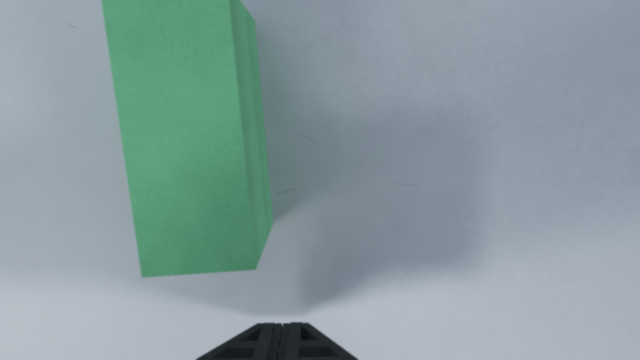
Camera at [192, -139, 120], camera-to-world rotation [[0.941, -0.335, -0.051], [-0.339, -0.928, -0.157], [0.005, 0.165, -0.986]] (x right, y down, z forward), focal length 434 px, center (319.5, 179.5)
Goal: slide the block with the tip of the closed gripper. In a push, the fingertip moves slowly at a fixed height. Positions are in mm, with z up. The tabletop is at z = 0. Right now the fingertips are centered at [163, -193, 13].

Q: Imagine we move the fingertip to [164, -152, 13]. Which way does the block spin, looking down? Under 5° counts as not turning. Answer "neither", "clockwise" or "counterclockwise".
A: neither

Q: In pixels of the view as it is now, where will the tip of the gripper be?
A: [231, 193]

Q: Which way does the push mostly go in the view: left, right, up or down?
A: up

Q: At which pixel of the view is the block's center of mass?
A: [205, 132]

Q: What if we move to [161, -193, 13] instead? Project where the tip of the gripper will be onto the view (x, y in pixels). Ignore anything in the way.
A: [279, 339]
